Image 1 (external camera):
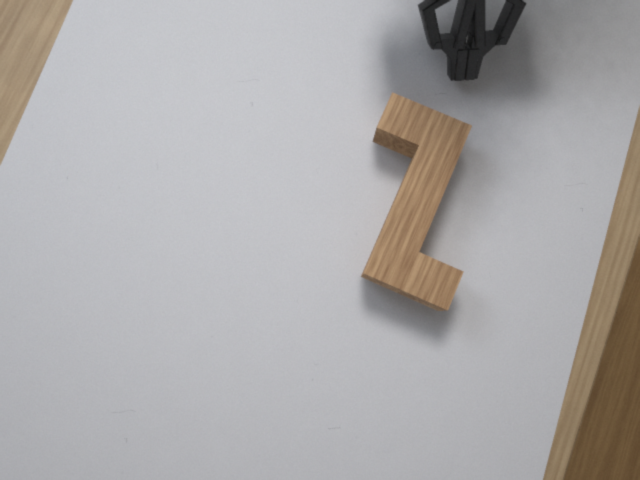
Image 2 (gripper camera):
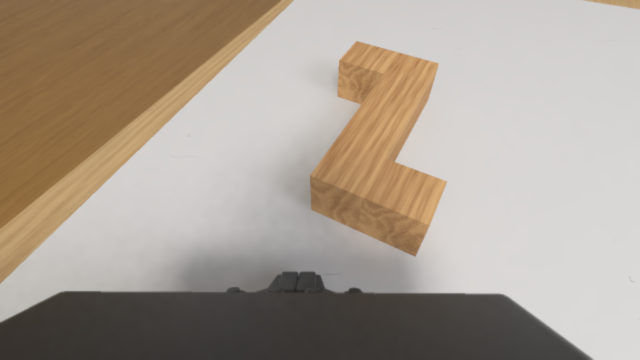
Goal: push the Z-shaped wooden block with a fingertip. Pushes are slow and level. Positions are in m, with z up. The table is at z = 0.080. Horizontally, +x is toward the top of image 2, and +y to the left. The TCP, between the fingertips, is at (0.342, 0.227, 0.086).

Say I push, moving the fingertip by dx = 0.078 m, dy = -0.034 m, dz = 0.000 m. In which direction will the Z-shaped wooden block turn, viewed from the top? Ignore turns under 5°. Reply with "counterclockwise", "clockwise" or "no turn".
no turn

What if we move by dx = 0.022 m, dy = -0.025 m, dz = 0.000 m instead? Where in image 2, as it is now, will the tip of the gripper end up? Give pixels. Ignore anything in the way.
(353, 242)
